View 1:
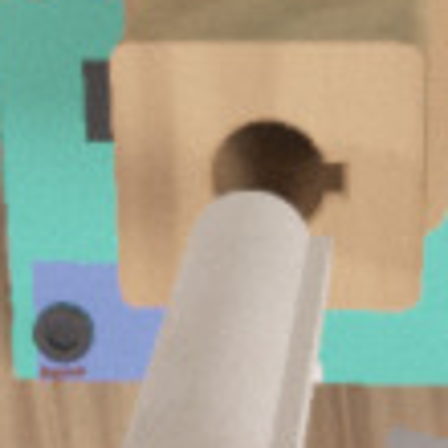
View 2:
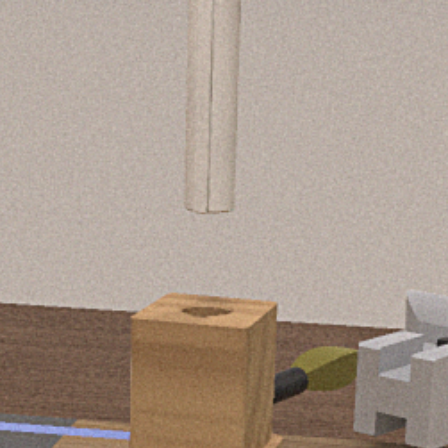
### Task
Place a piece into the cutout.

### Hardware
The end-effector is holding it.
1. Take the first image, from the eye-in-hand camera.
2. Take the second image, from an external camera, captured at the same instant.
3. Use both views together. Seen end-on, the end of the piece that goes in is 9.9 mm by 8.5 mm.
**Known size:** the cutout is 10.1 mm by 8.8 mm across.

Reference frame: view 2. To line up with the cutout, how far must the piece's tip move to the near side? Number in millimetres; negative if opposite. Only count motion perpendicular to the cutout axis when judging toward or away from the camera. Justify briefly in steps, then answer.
View 2: leading end at (209, 209), cutout at (206, 309)
View 1: leading end at (250, 249), cutout at (268, 179)
Let g be the gap along the axis, d the offset away from view 2's camera, and s the offset to the right in view 2
s ≈ 0.0 mm
In view 2 it looks 16.8 mm out along the axis: 0.98 g + 0.21 d = 16.8
In view 1 it looks 0.0 mm across the axis (right is positive): -0.87 d - 0.5 s = 0.0
Solving: g = 17.1 mm, d = 0.0 mm
So: 0.0

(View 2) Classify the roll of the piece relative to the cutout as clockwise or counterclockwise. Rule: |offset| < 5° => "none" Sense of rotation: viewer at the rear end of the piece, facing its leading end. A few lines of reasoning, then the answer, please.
Across its leading end, its midline runs from (185, 207) to (233, 211)
Matched to the cutout, that would run from (185, 207) to (233, 211)
So it's rolled about 0°
So: none
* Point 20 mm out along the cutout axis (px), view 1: (247, 262)
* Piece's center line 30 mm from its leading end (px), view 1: (211, 403)
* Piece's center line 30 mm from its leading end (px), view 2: (214, 22)
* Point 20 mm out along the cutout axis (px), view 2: (209, 192)
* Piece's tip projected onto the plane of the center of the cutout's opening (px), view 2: (206, 309)
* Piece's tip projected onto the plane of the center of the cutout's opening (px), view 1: (268, 179)
